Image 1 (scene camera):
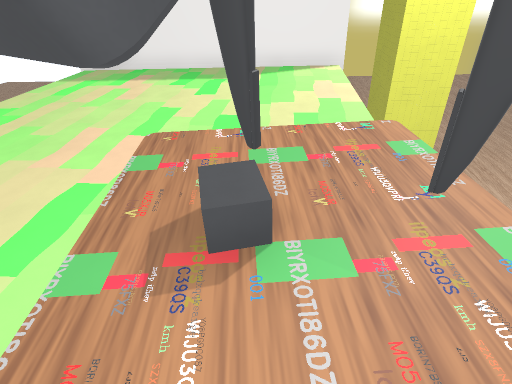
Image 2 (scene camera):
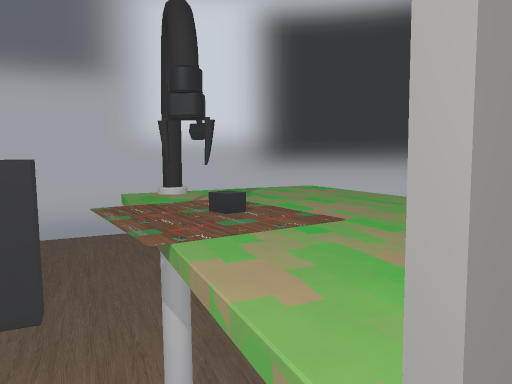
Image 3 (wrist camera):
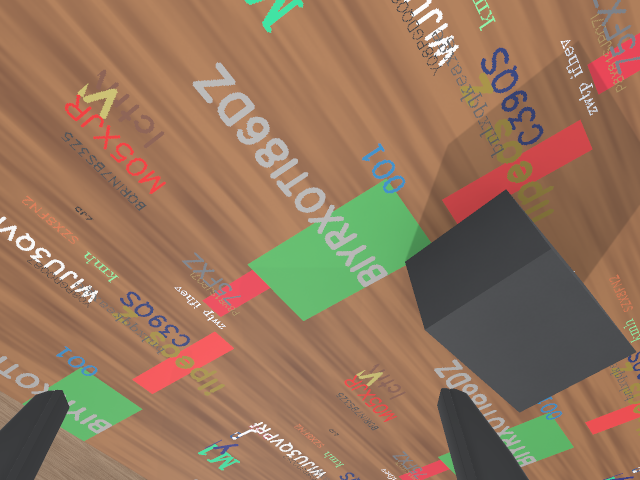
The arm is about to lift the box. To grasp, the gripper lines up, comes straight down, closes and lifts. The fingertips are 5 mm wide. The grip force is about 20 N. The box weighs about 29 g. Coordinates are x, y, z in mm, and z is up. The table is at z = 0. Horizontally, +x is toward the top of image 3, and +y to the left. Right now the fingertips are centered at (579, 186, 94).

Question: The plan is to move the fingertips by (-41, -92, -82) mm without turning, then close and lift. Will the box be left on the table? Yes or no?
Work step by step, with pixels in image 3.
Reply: Open fingertips: (420, 290) and (606, 290)
Their height above the table: 12 mm
Way in: a finger hits the box at (435, 335).
Answer: Yes

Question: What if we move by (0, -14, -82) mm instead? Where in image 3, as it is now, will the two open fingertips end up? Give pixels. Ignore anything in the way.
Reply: (207, 200) and (423, 201)

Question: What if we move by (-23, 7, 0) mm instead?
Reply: (64, 465) and (394, 462)
